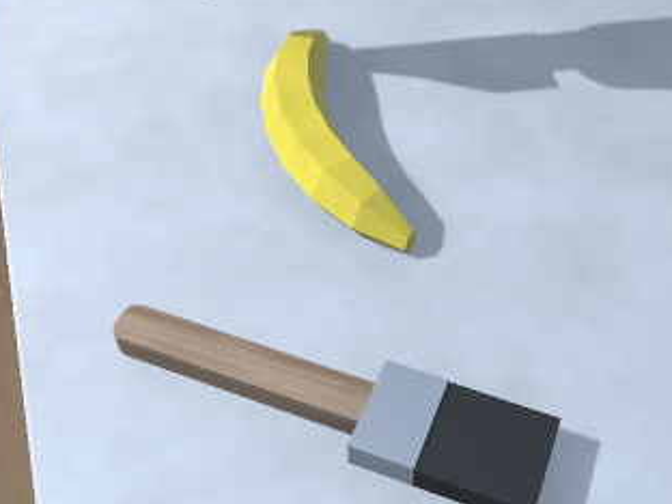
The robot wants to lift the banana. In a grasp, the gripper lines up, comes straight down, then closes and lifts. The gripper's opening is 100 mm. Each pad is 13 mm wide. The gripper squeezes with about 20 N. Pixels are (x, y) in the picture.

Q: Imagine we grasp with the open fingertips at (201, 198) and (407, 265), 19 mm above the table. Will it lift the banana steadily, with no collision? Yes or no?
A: No
